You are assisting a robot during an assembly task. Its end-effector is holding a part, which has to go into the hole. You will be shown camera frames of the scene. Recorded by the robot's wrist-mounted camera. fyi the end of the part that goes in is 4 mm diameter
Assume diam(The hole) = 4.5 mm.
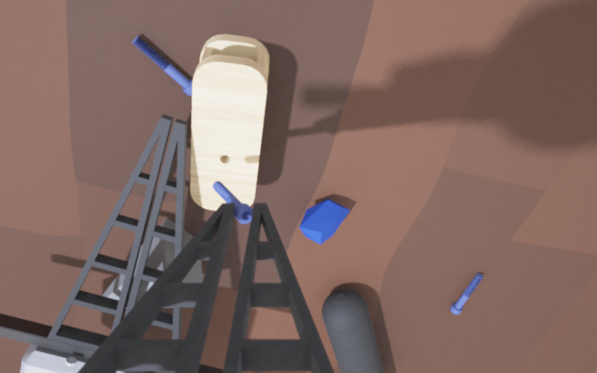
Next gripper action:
Tilt the part's rear end 21° left and 23° to the far side, pivoting on its tip. Move the part 1.1 mm right and 3.1 mm to the far side. Then guide it straight in.
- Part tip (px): (217, 185)
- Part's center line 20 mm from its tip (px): (235, 203)
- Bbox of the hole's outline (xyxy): [219, 154, 230, 163]
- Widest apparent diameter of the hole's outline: 11 px
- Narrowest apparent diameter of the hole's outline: 9 px
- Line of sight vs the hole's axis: 36°
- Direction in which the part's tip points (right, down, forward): [-0.43, -0.32, 0.84]
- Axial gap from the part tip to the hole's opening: 21.8 mm
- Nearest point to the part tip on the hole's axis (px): (219, 192)
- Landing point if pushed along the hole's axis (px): (223, 152)
